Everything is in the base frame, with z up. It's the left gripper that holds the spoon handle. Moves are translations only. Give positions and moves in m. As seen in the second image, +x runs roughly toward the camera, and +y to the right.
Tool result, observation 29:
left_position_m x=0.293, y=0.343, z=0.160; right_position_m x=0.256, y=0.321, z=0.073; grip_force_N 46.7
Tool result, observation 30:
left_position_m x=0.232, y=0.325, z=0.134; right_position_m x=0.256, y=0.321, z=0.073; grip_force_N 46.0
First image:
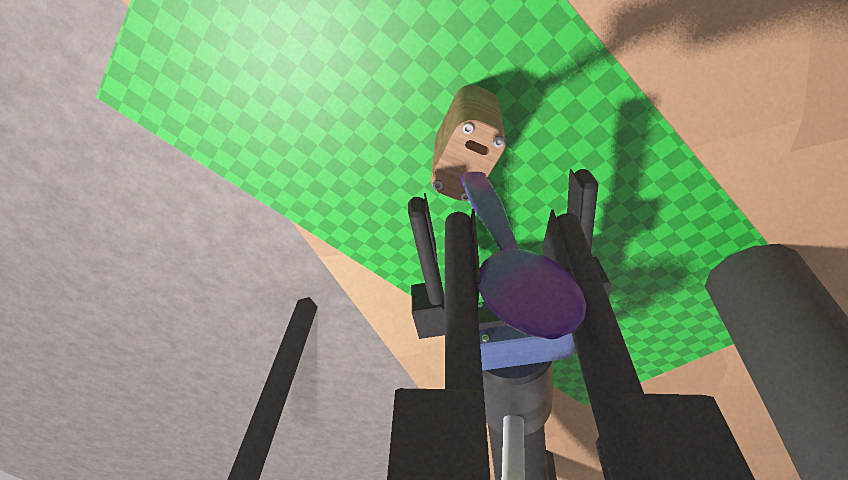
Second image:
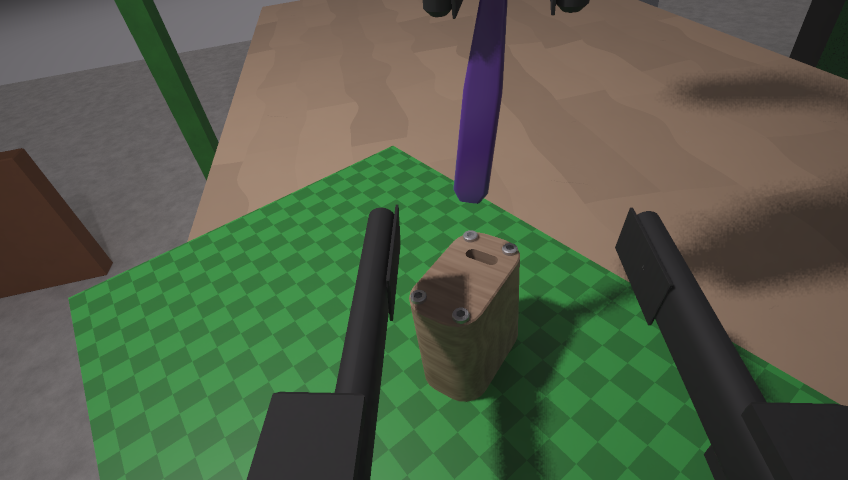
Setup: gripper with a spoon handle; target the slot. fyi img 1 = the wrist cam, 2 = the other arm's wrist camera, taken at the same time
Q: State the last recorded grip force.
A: 46.0 N

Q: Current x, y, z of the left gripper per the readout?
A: x=0.232, y=0.325, z=0.134
